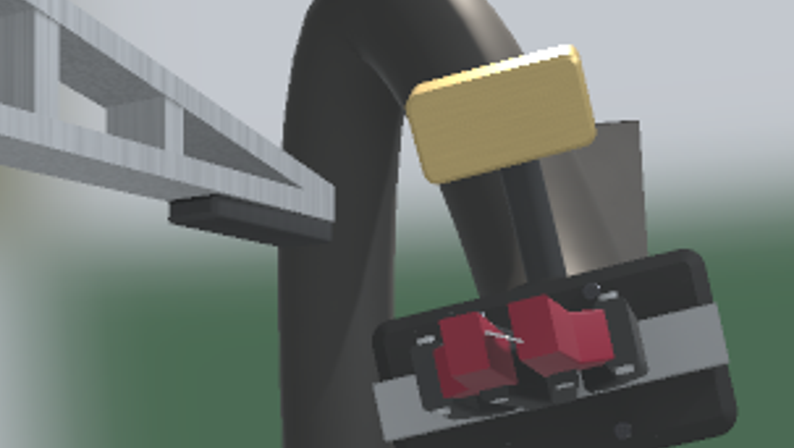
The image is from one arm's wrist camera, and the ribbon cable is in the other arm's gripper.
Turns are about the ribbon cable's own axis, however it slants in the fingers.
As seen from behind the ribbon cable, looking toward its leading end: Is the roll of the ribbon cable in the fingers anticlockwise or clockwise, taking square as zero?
Anticlockwise
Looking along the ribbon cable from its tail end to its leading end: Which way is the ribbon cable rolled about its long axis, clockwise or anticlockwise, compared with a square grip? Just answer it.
Anticlockwise
